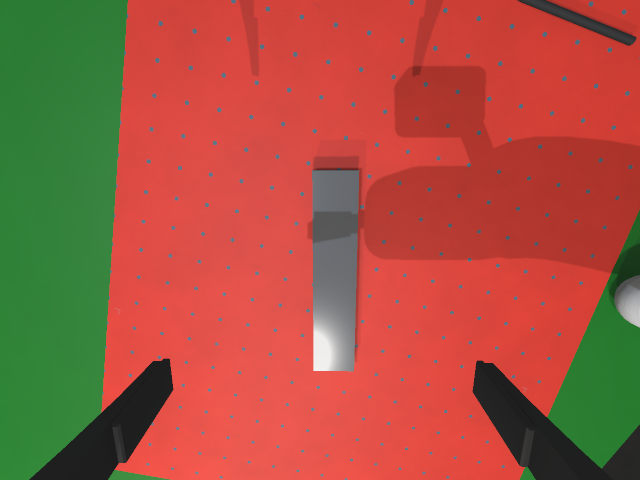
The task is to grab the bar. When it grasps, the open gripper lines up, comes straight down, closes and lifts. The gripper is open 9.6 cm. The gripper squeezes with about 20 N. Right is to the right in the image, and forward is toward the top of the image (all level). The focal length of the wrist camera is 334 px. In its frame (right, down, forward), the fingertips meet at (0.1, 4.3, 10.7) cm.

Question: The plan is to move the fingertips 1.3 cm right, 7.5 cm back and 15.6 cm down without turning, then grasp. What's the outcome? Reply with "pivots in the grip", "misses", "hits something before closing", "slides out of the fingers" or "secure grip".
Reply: secure grip

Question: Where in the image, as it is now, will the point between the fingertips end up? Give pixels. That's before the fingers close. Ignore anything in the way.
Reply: (337, 334)
